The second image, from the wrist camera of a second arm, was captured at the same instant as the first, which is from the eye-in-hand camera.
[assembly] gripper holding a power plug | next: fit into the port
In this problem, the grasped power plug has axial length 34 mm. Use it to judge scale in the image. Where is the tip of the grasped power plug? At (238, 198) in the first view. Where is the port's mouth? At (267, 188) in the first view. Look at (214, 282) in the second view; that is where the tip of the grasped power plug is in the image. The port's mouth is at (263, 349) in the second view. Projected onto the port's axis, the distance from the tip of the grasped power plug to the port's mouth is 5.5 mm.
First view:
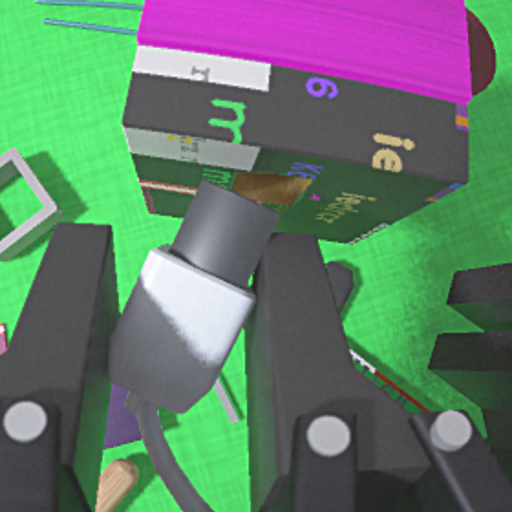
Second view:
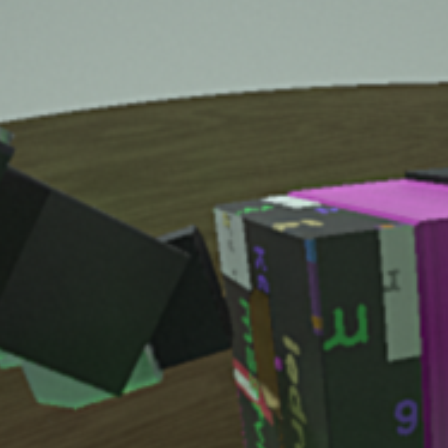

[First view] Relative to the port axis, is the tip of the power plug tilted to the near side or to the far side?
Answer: near side
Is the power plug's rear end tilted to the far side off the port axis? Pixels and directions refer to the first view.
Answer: yes
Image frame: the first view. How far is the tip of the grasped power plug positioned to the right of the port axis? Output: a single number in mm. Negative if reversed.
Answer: -5
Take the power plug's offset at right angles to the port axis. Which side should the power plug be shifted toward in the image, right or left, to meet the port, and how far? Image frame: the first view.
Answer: Right, 5 mm
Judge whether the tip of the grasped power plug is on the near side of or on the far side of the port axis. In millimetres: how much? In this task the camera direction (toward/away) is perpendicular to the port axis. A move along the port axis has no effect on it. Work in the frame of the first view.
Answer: near side, 12 mm
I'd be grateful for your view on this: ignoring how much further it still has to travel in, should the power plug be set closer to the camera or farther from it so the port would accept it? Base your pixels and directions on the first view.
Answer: farther
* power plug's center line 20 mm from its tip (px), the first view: (186, 307)
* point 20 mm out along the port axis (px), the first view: (253, 295)
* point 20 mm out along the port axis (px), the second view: (143, 372)
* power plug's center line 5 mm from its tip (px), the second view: (186, 291)
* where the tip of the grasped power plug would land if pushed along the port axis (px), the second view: (246, 277)
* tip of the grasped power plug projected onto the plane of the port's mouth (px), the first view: (243, 166)
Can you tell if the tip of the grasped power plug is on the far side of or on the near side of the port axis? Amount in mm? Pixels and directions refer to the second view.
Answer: far side, 3 mm
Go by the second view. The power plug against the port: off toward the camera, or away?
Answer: away
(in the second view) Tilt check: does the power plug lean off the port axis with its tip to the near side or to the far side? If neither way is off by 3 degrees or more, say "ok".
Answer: near side
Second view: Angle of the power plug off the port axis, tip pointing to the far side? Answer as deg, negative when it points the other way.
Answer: -19
